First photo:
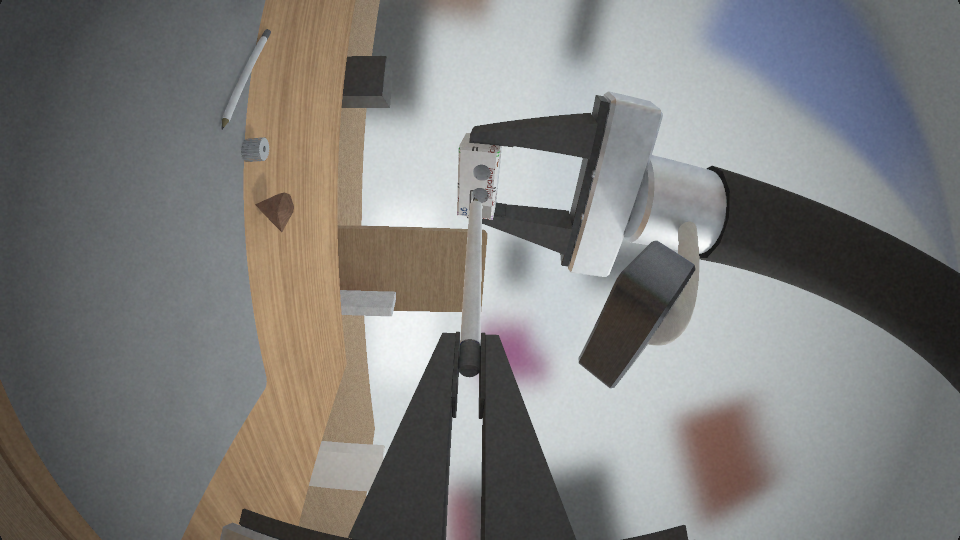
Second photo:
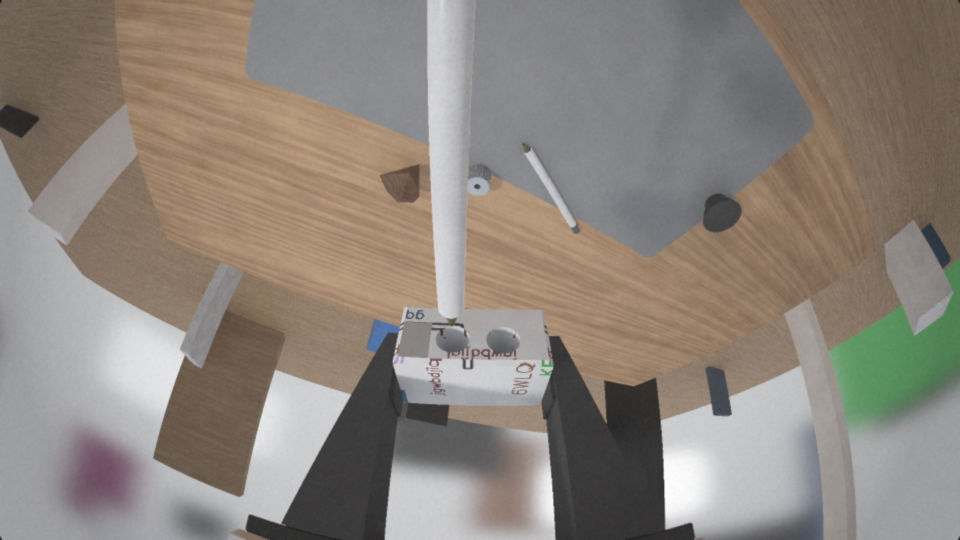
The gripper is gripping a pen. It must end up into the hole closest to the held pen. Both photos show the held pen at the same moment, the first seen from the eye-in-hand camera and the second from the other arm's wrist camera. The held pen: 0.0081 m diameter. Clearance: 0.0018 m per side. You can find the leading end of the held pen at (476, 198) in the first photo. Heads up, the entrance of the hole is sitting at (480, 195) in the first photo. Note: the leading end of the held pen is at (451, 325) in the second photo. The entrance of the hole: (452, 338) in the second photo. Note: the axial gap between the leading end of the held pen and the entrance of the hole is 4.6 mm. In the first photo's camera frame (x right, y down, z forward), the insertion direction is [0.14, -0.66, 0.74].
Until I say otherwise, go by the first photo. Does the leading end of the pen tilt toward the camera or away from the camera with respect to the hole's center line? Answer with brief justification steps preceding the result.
If it were straight, the pen would be seen about 31° from end-on
It's seen about 29° from end-on
Its rear end leans 31 - 29 = 2° toward the camera, so its leading end points away from the camera
Answer: Away
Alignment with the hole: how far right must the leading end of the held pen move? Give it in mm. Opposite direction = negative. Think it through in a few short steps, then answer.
Leading end at (476, 198), hole at (480, 195)
Gap along the axis ≈ 4.6 mm
Pushed straight in, it lands at (477, 195)
Its miss has a component of 2.9 px left
Scale that way ≈ 1.49 px/mm
Offset = 2.9 / 1.49 = 1.9 mm
Answer: 1.9
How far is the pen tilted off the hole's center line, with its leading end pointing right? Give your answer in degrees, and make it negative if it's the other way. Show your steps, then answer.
Leading end at (476, 198)
50 mm back along its center line: (474, 243)
If it were straight, that would be at (463, 244)
The difference has a component of 10.6 px right
At about 1.84 px/mm, that's 10.6 / 1.84 = 5.8 mm
Its rear end leans asin(5.8 / 50) = 7° that way, so its leading end points left
Answer: -7
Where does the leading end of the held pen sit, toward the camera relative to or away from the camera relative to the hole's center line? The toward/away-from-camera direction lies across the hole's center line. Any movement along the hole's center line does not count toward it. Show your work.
The first photo: leading end at (476, 198), hole at (480, 195)
The second photo: leading end at (451, 325), hole at (452, 338)
Let g be the gap along the axis, d the offset away from the first photo's camera, and s the offset to the right in the first photo
s ≈ -2.0 mm
In the first photo it looks 2.9 mm out along the axis: 0.5 g + 0.87 d + 0.01 s = 2.9
In the second photo it looks -0.1 mm across the axis (right is positive): -0.96 d - 0.28 s = -0.1
Solving: g = 4.6 mm, d = 0.7 mm
Answer: Away
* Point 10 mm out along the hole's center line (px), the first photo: (478, 202)
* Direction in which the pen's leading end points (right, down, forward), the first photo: [0.01, -0.65, 0.76]
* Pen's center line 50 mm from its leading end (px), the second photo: (449, 199)
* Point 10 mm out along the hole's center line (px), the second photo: (451, 319)
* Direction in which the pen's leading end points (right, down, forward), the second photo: [-0.05, 0.69, 0.73]
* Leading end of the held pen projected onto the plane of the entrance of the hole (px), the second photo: (452, 334)
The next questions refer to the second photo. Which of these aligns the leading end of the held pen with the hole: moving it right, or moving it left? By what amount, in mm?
Right, 0.1 mm
